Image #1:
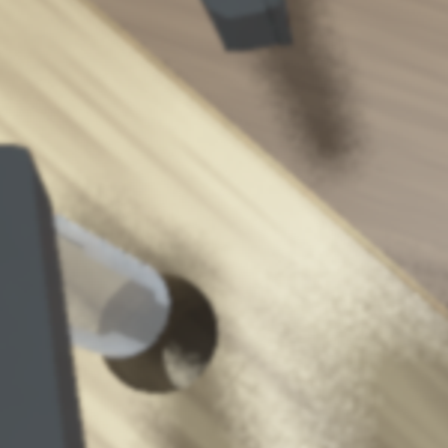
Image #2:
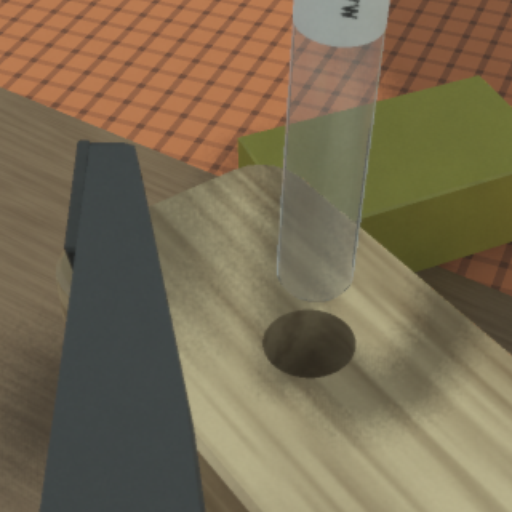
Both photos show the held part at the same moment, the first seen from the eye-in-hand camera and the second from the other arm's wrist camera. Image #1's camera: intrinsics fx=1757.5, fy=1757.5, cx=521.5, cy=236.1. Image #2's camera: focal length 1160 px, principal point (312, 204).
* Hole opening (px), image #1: (158, 333)
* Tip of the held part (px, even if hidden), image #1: (120, 307)
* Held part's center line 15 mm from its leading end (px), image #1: (82, 290)
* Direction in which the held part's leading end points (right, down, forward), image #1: [0.06, 0.17, 0.98]
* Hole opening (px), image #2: (309, 342)
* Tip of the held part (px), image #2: (314, 276)
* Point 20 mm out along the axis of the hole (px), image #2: (311, 255)
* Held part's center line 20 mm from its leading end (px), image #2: (323, 182)
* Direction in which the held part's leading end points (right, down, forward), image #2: [-0.07, 0.73, 0.68]
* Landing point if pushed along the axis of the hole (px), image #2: (312, 351)
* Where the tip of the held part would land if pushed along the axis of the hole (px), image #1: (151, 319)
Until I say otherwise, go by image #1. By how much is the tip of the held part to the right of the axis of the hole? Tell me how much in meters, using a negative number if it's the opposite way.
-0.0010
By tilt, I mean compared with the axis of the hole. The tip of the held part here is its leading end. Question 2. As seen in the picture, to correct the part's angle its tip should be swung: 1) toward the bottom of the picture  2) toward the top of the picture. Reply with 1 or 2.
2
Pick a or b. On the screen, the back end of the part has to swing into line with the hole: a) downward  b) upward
a
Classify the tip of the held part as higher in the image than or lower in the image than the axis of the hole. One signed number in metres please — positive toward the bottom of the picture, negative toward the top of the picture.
-0.0019
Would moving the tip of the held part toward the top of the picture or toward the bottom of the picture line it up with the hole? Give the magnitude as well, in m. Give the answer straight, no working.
Down, 0.0019 m
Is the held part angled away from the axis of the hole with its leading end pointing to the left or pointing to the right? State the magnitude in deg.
Right, 3°
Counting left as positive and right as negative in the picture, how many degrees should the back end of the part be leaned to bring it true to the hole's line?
-3°
